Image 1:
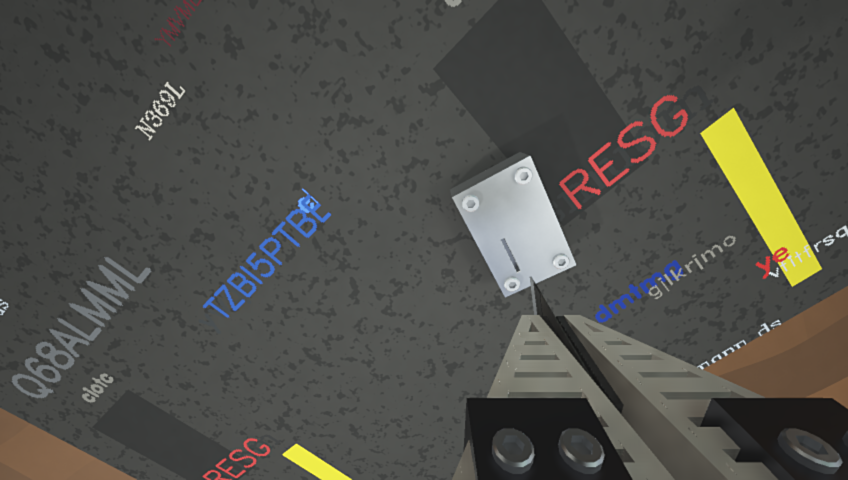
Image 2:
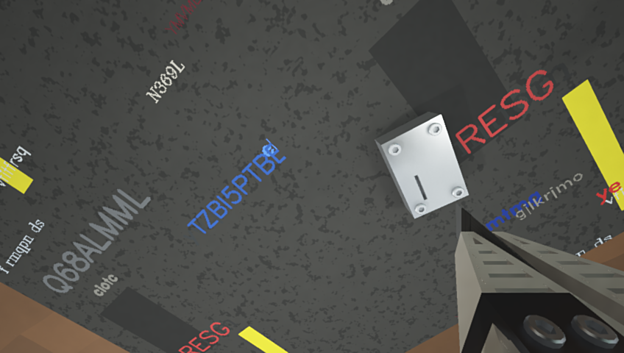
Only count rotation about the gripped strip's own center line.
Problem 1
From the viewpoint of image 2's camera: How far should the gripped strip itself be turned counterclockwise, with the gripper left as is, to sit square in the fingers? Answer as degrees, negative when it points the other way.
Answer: -12

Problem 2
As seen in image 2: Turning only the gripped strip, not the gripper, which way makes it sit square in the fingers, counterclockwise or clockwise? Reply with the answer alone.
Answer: clockwise

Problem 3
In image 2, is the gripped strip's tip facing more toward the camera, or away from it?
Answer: away

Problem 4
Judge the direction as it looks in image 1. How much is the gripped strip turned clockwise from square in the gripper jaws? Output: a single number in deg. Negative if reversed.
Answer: -12
